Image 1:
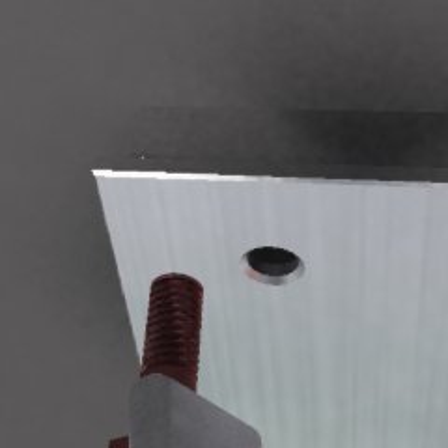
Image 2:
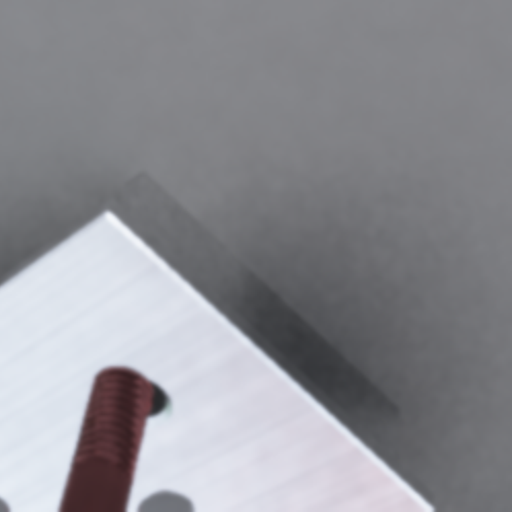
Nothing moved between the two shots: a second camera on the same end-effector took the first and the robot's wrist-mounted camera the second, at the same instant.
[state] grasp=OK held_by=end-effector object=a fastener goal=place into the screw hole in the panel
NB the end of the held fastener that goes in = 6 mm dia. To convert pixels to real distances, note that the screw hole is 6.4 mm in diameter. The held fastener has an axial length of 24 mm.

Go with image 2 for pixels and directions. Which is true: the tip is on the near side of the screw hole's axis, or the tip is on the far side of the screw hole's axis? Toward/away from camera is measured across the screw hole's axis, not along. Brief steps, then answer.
Image 2: tip at [123, 385], screw hole at [137, 402]
Image 1: tip at [177, 287], screw hole at [272, 266]
Let g be the gap along the axis, d the offset away from image 2's camera, and s the offset to the right in image 2
s ≈ -1.8 mm
In image 2 it looks -1.1 mm out along the axis: 0.75 g + 0.66 d + 0.01 s = -1.1
In image 1 it looks -10.1 mm across the axis (right is positive): 0.61 d + 0.79 s = -10.1
Solving: g = 11.1 mm, d = -14.2 mm
=> Near side
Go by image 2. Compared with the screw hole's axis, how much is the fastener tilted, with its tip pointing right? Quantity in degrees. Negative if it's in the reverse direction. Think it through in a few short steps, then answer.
Tip at [123, 385]
10 mm back along its center line: [101, 473]
If it were straight, that would be at [99, 469]
The difference has a component of 3.2 px right
At about 11.34 px/mm, that's 3.2 / 11.34 = 0.3 mm
Its back end leans asin(0.3 / 10) = 2° that way, so its tip points left
=> -2
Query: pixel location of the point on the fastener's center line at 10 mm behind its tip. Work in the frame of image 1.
[169, 372]
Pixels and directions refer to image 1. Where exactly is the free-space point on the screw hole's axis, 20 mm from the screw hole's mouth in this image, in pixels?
[261, 422]
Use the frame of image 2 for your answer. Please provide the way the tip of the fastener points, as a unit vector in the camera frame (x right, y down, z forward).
[0.22, -0.52, 0.82]
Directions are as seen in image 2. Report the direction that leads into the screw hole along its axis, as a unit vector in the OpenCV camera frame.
[0.24, -0.48, 0.84]
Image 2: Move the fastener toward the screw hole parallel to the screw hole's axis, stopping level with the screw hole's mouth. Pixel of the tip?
[146, 306]
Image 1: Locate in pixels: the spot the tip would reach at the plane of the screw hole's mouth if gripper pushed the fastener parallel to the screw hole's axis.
[189, 206]
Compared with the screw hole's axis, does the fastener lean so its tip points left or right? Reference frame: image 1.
Left
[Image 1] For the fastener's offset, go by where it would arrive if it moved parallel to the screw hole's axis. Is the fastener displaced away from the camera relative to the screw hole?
No
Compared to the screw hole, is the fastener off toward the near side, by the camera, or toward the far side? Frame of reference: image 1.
Toward the near side, 9.6 mm.
